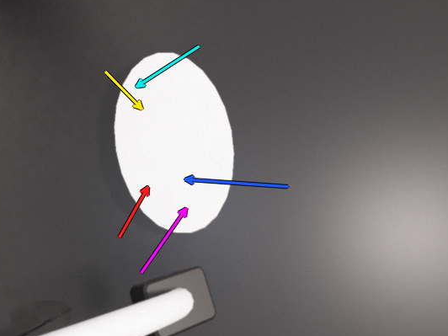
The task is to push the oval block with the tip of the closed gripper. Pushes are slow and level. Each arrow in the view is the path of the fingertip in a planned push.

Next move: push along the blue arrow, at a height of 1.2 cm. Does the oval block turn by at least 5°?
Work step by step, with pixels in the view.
The push goes from [287, 186] to [185, 179].
In the view, it goes mostly left.
The center of mass is at [174, 143].
The push's line passes below the center of mass.
Pushing left, below the center of mass, turns it clockwise.
Answer: Yes.
